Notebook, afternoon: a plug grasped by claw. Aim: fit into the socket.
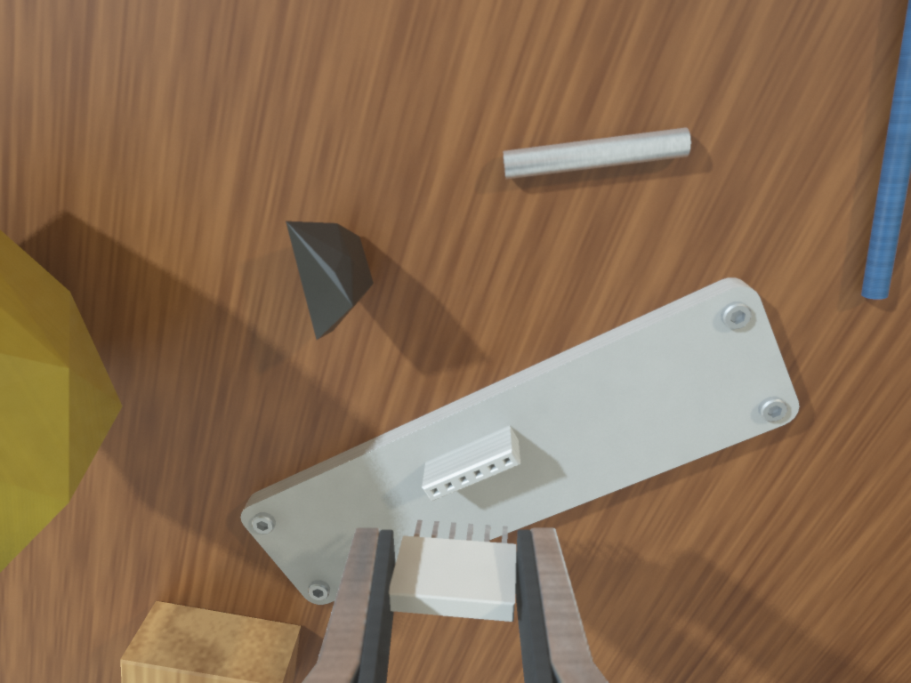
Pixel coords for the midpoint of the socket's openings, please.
(470, 477)
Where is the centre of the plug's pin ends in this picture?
(462, 525)
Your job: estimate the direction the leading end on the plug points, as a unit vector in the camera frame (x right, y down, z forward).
[0.10, -0.41, 0.90]
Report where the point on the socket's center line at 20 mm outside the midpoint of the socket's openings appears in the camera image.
(468, 542)
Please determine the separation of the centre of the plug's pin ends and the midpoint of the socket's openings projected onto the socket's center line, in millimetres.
9
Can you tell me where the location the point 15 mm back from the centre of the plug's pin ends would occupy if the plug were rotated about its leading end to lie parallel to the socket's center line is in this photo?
(459, 580)
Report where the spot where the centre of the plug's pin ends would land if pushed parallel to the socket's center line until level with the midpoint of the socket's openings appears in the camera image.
(463, 496)
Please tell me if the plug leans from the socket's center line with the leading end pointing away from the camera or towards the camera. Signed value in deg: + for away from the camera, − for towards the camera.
-1
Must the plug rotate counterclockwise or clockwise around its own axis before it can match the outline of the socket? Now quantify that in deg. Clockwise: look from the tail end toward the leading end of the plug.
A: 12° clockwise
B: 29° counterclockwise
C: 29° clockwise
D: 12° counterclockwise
B
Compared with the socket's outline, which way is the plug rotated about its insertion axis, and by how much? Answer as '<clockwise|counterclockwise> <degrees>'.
clockwise 29
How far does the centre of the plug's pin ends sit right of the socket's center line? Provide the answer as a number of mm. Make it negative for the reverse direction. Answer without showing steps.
-1
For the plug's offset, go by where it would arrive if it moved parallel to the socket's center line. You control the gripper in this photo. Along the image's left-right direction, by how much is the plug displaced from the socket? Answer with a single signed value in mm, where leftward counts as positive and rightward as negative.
+1 mm
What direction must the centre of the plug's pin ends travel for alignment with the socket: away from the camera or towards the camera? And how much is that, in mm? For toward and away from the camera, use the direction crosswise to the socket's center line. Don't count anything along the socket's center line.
5 mm towards
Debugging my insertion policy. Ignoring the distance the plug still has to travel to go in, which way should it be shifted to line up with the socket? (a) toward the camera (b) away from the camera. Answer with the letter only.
a
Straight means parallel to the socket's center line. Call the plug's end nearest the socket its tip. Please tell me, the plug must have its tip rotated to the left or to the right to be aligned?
To the left.
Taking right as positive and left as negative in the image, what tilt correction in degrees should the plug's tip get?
-4°
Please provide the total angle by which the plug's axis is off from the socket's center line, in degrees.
4
